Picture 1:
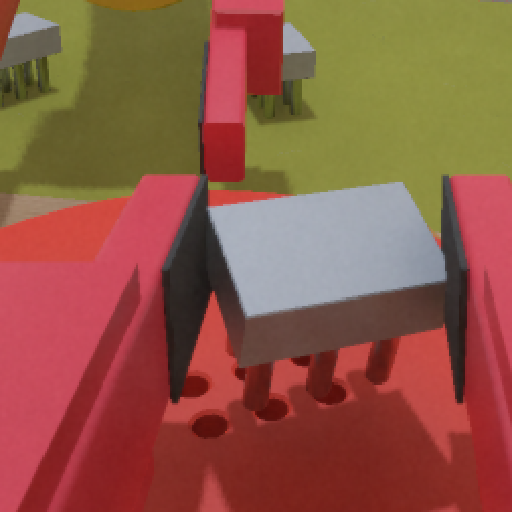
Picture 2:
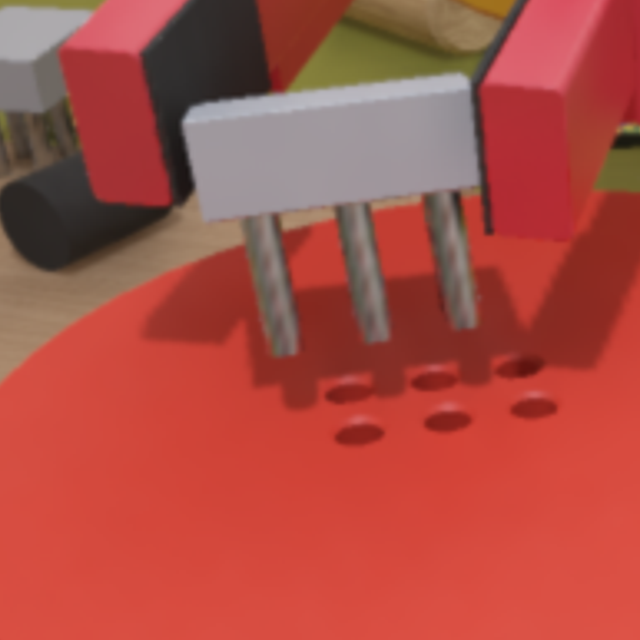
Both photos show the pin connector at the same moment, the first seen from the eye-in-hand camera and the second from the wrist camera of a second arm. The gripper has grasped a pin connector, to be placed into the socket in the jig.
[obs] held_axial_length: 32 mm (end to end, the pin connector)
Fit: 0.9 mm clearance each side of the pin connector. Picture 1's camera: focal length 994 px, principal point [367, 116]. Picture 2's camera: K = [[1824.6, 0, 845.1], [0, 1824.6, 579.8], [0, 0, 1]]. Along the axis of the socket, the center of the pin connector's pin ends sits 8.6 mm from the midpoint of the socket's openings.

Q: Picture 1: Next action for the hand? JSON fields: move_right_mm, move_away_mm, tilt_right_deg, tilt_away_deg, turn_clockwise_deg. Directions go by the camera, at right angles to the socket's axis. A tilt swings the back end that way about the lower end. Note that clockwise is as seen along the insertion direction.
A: {"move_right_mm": -8.9, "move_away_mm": 3.3, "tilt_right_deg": -7, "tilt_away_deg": 14, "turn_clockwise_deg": -2}
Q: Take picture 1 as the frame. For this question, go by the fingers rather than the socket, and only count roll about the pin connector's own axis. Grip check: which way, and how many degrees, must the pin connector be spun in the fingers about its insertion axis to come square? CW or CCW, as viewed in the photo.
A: CW 21°
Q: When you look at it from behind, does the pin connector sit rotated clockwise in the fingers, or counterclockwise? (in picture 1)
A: counterclockwise
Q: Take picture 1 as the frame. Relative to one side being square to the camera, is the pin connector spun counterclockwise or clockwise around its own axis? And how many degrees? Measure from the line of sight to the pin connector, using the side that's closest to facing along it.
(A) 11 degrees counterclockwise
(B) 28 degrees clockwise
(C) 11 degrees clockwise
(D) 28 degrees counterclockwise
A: D
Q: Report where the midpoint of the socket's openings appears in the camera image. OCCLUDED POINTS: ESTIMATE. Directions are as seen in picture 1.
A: [261, 387]
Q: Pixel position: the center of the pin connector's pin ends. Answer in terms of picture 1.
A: [307, 361]
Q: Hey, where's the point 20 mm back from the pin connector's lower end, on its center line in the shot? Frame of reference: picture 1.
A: [322, 289]
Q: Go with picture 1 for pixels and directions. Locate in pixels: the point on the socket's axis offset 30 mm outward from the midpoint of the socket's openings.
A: [259, 255]
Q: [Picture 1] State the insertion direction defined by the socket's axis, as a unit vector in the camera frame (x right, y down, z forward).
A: [-0.03, 0.91, 0.41]
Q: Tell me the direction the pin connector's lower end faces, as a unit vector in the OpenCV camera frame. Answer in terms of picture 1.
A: [-0.17, 0.78, 0.60]
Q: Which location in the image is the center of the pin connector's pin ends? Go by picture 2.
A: [374, 330]
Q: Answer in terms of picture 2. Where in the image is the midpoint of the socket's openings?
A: [440, 397]
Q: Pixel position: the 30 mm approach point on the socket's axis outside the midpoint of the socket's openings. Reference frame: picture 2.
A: [415, 196]
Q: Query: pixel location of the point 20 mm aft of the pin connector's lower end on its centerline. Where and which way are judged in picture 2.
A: [347, 185]
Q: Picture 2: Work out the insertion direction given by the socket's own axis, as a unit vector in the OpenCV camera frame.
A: [-0.02, 0.82, 0.57]
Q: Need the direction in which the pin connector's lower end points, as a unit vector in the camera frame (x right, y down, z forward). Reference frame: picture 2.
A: [0.09, 0.93, 0.35]
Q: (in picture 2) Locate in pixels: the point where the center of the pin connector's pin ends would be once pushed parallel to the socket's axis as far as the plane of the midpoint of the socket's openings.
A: [382, 384]
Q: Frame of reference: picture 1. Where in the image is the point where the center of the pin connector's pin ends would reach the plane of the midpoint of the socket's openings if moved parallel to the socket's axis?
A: [307, 397]
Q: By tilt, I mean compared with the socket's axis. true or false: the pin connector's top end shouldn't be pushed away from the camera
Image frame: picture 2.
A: true
